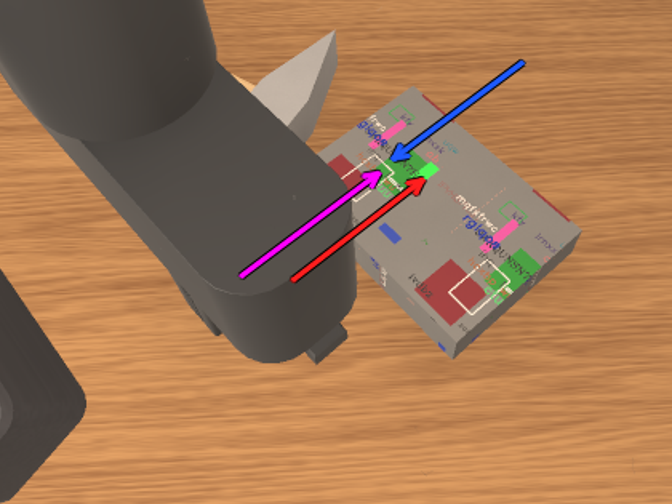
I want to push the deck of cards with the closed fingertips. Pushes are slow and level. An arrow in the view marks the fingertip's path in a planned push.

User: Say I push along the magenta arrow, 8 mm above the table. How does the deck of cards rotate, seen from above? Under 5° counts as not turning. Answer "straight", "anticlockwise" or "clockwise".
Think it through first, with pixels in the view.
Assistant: The push goes from [241, 275] to [378, 173].
In the view, it goes mostly right.
The center of mass is at [431, 213].
The push's line passes above the center of mass.
Pushing right, above the center of mass, turns it clockwise.
Answer: clockwise
